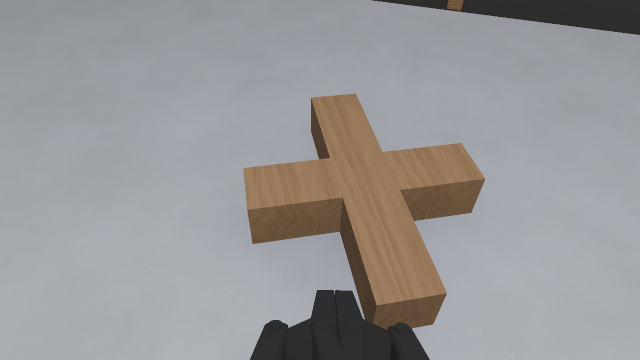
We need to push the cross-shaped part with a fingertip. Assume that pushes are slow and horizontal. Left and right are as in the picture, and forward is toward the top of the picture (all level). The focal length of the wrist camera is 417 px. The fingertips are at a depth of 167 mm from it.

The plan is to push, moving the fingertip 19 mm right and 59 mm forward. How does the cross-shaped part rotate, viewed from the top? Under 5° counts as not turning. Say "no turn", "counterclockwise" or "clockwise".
counterclockwise

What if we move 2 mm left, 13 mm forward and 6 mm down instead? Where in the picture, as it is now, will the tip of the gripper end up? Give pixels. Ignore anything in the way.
(327, 290)

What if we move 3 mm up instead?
(334, 306)

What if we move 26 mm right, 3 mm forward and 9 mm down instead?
(395, 313)

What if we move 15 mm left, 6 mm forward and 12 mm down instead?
(296, 311)

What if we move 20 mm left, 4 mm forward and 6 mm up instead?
(285, 293)
